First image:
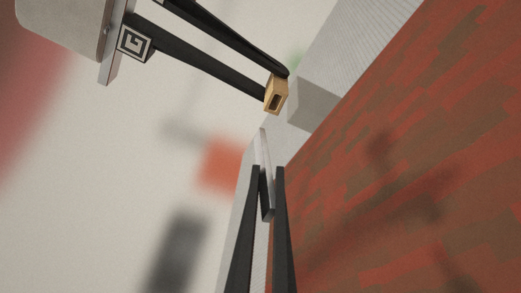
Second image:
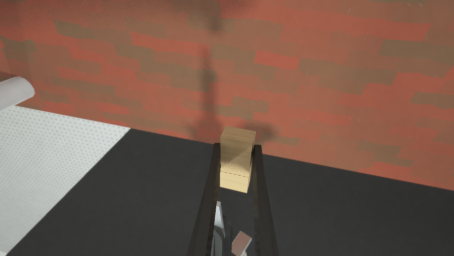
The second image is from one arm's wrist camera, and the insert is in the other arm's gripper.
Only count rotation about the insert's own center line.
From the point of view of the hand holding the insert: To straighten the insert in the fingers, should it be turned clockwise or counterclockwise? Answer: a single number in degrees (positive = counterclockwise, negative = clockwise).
20.3

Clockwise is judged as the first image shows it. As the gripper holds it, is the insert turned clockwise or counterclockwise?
Clockwise

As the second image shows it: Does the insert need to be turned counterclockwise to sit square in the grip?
No
